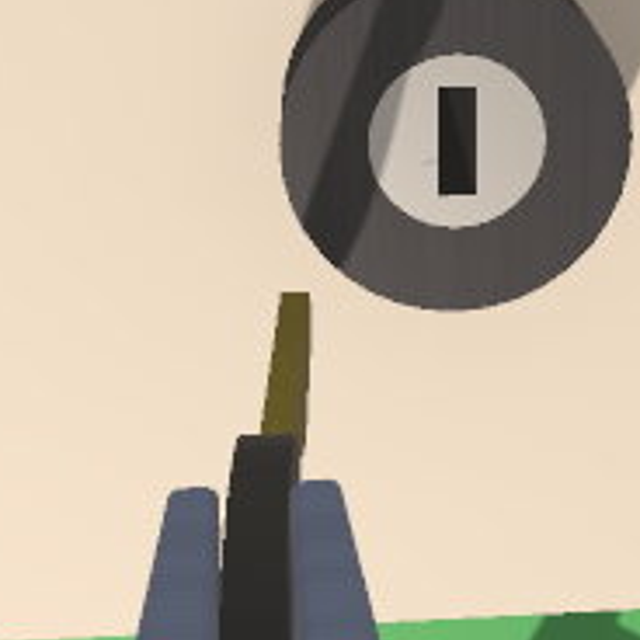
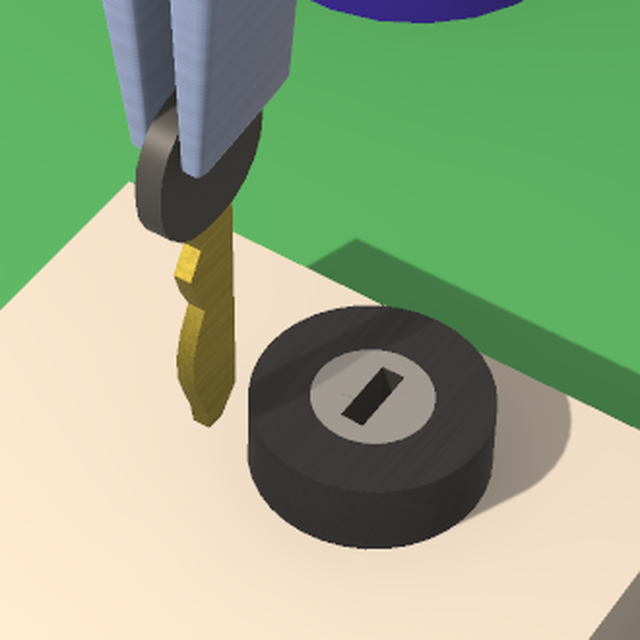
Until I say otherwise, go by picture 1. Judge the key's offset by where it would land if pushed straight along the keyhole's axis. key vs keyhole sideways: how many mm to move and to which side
14 mm, right
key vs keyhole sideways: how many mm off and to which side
14 mm, left
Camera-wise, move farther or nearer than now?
Nearer
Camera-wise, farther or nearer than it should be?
Farther
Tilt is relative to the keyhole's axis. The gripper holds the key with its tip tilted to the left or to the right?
The tip is tilted to the right.
